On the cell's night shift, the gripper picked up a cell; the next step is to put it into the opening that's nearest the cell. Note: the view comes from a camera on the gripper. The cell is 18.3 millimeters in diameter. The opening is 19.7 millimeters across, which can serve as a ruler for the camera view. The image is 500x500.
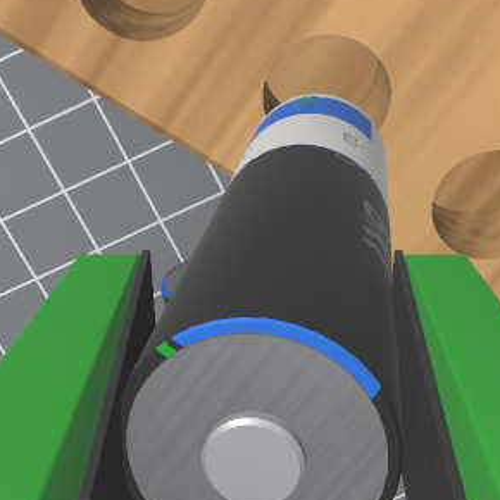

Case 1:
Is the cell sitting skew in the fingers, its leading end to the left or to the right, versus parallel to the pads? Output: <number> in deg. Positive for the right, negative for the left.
6
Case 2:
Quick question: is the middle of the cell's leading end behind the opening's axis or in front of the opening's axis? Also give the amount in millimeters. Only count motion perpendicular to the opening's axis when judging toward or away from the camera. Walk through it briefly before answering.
Leading end at x=317, y=159, opening at x=326, y=97
Gap along the axis ≈ 16.8 mm
Pushed straight in, it lands at x=311, y=115
Its miss has a component of 15.8 px away from the viewer
Scale that way ≈ 6.14 px/mm
Offset = 15.8 / 6.14 = 2.6 mm
Final answer: behind, 2.6 mm
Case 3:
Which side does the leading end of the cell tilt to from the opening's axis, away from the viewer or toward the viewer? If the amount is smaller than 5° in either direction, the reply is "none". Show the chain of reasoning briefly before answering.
Leading end at x=317, y=159
50 mm back along its center line: x=279, y=337
If it were straight, that would be at x=351, y=403
The difference has a component of 70.4 px toward the viewer
At about 10.27 px/mm, that's 70.4 / 10.27 = 6.9 mm
Its back end leans asin(6.9 / 50) = 8° that way, so its leading end points away from the viewer
Final answer: away
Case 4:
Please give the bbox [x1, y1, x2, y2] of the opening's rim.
[262, 34, 391, 156]
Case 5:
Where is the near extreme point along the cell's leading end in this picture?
x=307, y=93
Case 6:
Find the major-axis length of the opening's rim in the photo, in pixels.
129 px
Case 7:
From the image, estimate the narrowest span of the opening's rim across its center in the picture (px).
121 px
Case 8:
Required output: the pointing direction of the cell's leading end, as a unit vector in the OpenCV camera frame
[0.11, -0.27, 0.96]
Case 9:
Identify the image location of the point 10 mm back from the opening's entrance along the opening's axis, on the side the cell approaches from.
x=331, y=120
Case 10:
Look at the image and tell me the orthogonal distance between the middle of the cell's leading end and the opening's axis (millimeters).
3.7 mm
